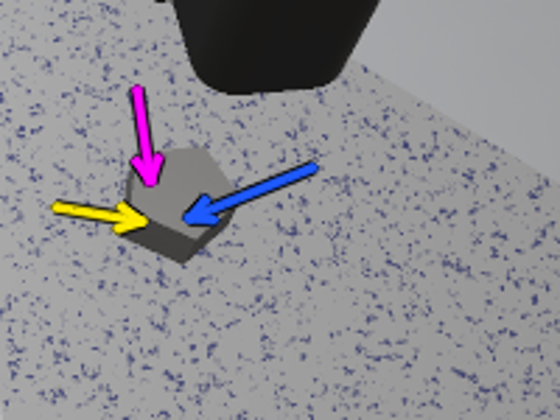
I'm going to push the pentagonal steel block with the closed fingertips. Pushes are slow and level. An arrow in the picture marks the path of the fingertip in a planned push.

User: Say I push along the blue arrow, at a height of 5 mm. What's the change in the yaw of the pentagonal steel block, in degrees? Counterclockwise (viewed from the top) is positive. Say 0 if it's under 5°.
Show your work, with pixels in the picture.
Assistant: The push goes from (313, 167) to (189, 218).
In the picture, it goes mostly left.
The center of mass is at (175, 202). Projected to the push's height, it's at (173, 207).
The push's line passes below the center of mass.
Pushing left, below the center of mass, turns it clockwise.
Answer: -20
